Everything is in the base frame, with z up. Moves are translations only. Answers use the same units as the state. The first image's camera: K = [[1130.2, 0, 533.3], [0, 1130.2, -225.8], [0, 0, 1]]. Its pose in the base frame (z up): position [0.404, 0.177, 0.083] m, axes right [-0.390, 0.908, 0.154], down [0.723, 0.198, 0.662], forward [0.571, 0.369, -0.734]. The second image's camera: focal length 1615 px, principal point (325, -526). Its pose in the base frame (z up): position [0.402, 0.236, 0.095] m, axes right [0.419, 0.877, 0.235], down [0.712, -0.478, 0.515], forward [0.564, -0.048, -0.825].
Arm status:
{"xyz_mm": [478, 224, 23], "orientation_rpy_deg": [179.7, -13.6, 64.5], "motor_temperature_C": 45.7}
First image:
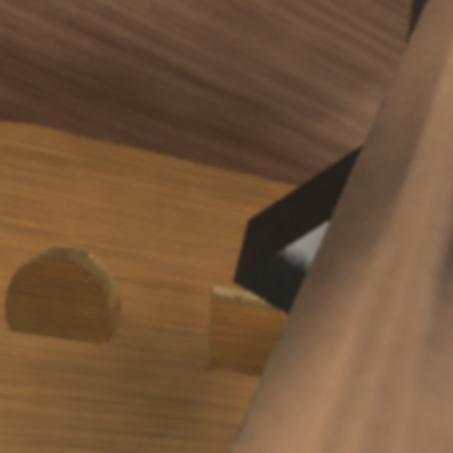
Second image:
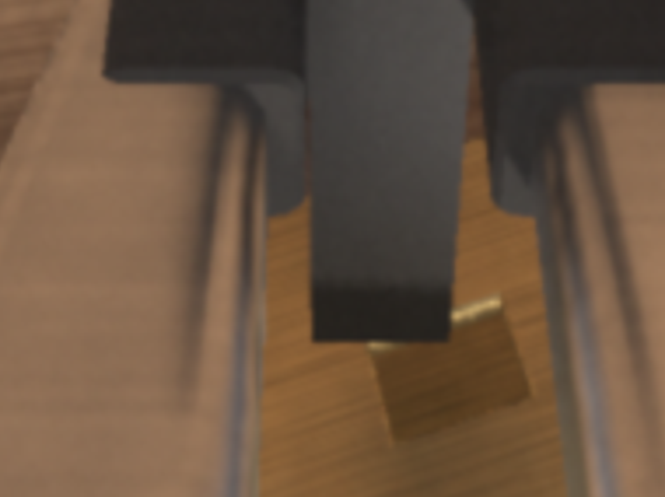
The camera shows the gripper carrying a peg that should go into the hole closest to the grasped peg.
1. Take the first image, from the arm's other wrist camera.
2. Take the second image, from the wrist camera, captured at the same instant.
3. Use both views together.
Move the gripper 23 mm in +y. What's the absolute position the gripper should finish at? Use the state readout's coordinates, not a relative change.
[478, 247, 23]
